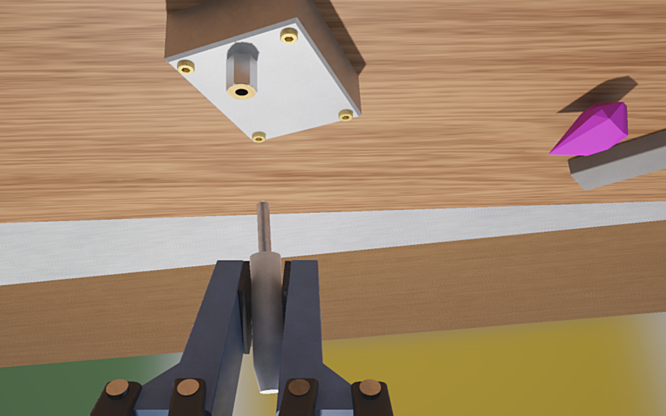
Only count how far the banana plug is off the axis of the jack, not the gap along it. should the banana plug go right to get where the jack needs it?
no

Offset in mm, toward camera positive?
6.3 mm

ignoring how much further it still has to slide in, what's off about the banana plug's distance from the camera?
it's too close

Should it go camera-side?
No.
